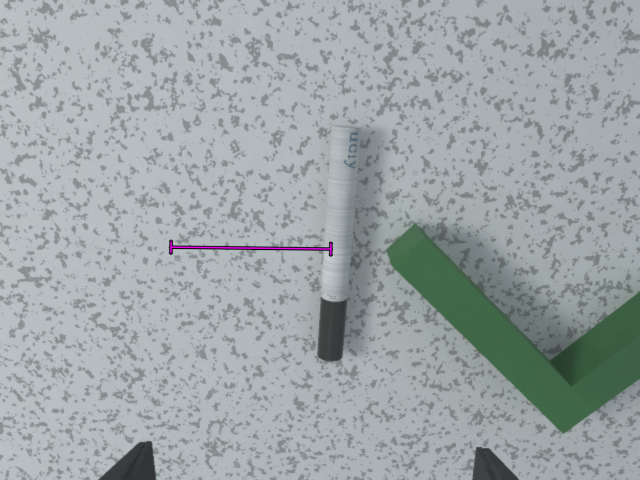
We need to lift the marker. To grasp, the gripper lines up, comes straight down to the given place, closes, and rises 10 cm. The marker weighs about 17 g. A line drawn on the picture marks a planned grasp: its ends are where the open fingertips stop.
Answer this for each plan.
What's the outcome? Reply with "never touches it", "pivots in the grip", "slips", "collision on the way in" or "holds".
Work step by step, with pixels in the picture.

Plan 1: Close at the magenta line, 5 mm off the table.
Open fingertips: (171, 247) and (330, 249)
Way in: a finger hits the marker at (336, 264).
Answer: collision on the way in
